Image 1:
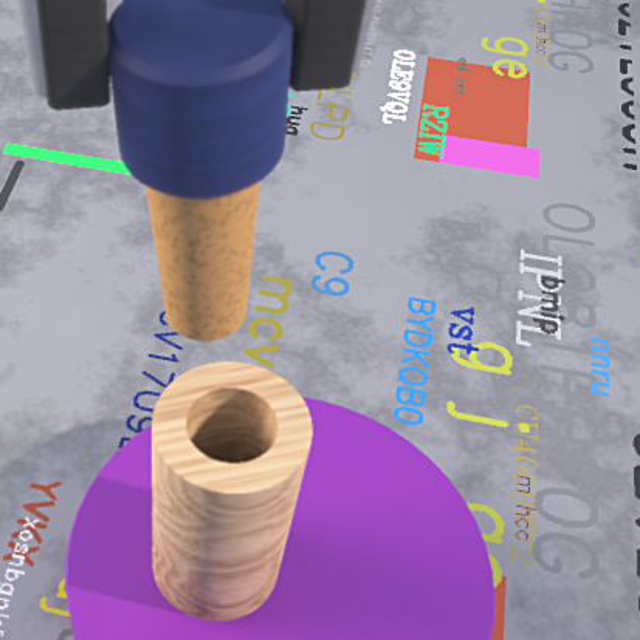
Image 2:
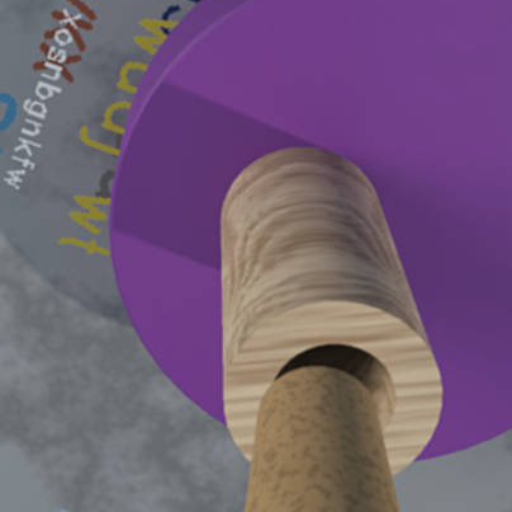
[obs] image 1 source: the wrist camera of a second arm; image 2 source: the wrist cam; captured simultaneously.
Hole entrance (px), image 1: (232,424)
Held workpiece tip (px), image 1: (206,310)
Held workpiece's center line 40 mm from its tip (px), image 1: (199,72)
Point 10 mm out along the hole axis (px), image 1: (236,386)
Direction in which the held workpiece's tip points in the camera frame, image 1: [0.06, 0.53, 0.84]
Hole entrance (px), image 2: (332,400)
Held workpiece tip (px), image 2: (317,419)
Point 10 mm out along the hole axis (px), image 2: (342,453)
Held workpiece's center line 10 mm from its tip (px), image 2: (320,483)
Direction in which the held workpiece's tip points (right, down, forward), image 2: [0.06, -0.27, 0.96]
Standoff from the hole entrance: 0.0174 m
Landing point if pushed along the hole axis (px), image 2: (304,330)
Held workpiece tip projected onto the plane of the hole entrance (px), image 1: (201,381)
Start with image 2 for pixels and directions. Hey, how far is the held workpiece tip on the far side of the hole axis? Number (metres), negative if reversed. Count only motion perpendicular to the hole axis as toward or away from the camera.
-0.0096
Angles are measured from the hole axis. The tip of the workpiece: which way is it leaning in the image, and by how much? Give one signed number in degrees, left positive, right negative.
-3.5°
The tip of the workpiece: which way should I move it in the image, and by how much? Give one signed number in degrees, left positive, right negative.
3.5°
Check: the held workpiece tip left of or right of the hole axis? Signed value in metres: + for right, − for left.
-0.0020
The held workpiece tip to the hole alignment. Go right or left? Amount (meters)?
Right, 0.0020 m
